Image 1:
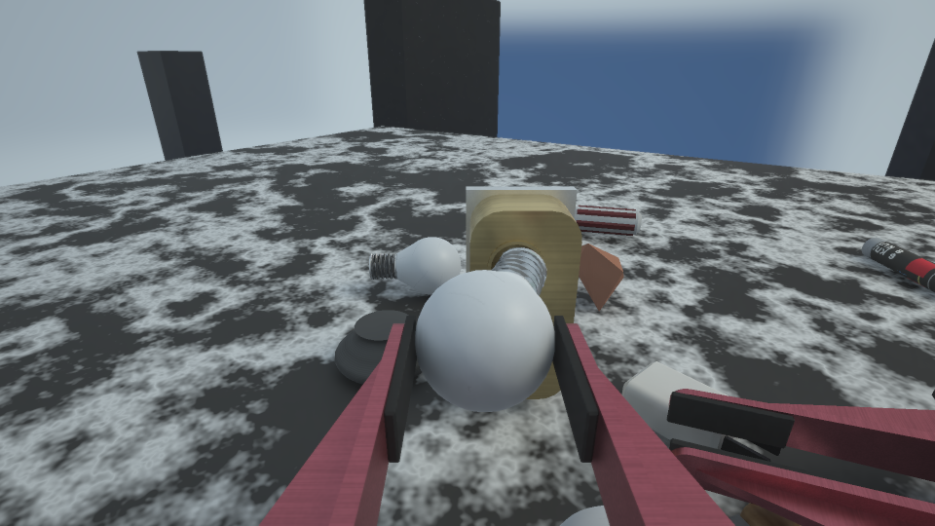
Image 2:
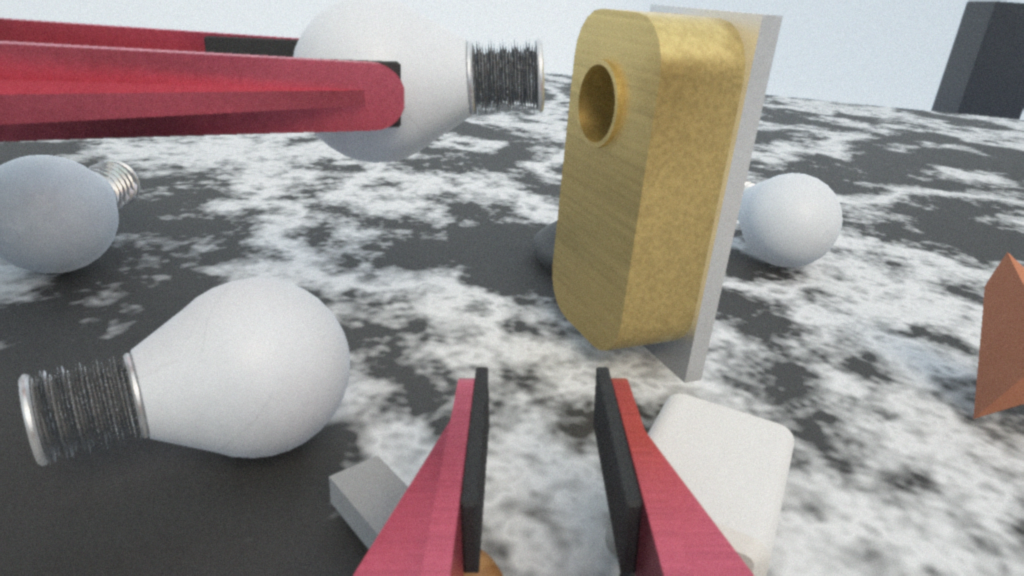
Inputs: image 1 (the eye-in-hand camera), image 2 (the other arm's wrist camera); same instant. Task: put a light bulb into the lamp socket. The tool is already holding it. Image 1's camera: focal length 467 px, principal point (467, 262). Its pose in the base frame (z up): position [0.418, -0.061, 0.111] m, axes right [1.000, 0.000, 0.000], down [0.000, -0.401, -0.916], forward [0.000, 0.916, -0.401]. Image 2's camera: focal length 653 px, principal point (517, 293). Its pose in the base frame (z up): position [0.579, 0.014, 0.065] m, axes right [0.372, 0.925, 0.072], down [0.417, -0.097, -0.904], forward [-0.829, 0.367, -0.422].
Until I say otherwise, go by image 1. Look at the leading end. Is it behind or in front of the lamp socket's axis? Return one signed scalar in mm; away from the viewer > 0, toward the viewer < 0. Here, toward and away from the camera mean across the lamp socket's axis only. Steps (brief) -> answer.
Image 1: leading end at (522, 269), lamp socket at (516, 267)
Image 2: leading end at (542, 75), lamp socket at (595, 104)
Let g be the gap along the axis, d the offset away from image 1's camera, and s the offset to the right in image 1
s ≈ 2.2 mm
In image 1 it looks 0.8 mm out along the axis: 0.42 g + 0.91 d - 0.01 s = 0.8
In image 2 it looks 12.4 mm out along the axis: 0.88 g - 0.05 d - 0.48 s = 12.4
Solving: g = 15.0 mm, d = -6.0 mm
So: -6.0

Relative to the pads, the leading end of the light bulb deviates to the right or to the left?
right

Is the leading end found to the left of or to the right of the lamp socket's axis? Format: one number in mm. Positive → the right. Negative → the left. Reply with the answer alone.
+2.2

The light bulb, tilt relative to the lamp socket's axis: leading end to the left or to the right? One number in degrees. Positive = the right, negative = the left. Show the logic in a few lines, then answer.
Leading end at (522, 269)
50 mm back along its center line: (468, 368)
If it were straight, that would be at (546, 358)
The difference has a component of 78.6 px to the left
At about 4.21 px/mm, that's 78.6 / 4.21 = 18.7 mm
Its tail end leans asin(18.7 / 50) = 22° that way, so its leading end points to the right
So: +22
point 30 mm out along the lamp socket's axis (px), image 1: (525, 308)
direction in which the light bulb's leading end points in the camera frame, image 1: [0.36, -0.47, 0.81]
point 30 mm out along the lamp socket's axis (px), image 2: (478, 102)
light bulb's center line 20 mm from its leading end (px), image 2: (455, 78)
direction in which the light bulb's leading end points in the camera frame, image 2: [1.00, -0.04, 0.00]
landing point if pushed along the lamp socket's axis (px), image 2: (600, 77)
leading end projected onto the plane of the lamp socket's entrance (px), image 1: (518, 251)
